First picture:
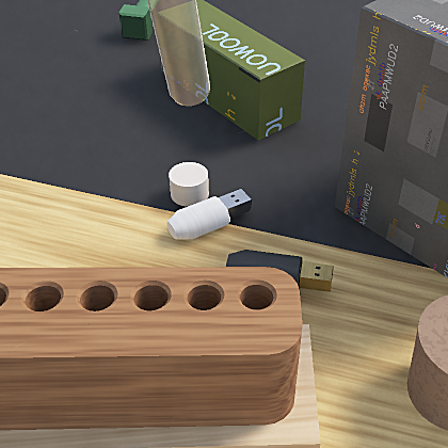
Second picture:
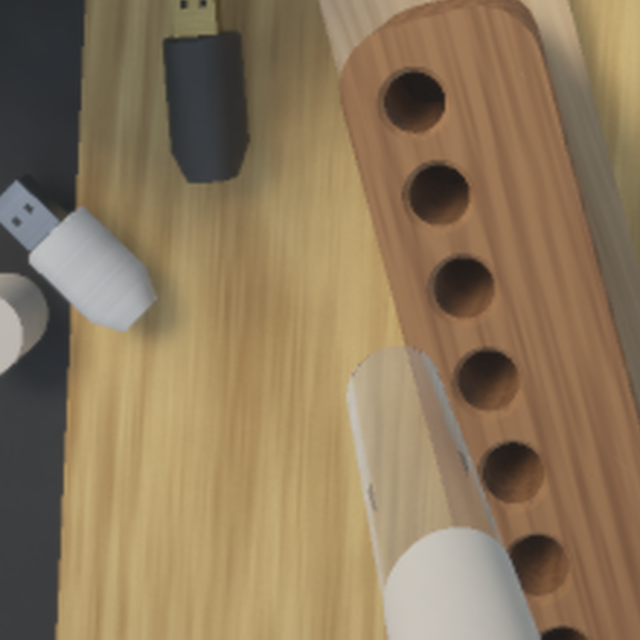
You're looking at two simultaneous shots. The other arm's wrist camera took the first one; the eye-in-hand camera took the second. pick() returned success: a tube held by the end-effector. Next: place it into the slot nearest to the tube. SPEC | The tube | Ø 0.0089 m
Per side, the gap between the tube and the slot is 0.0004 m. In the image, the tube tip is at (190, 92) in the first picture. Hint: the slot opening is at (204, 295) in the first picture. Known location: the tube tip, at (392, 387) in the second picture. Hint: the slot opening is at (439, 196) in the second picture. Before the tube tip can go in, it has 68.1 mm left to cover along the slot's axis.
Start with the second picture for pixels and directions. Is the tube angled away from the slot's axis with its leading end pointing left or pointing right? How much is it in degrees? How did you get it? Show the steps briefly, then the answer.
Leading end at (392, 387)
30 mm back along its center line: (448, 585)
If it were straight, that would be at (336, 585)
The difference has a component of 107.6 px right
At about 14.87 px/mm, that's 107.6 / 14.87 = 7.2 mm
Its back end leans asin(7.2 / 30) = 14° that way, so its leading end points left
=> Left, 14 deg
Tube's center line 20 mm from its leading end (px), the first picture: (175, 16)
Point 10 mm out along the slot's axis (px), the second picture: (433, 214)
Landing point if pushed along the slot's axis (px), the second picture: (447, 197)
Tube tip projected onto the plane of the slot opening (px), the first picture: (202, 298)
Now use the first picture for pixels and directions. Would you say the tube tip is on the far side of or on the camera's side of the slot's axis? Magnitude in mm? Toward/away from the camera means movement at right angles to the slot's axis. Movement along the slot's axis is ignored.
Camera's side, 1.2 mm
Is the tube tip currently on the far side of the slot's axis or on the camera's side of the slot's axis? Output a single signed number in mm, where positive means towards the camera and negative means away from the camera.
1.2
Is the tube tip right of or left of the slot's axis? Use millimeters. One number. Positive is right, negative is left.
-0.5
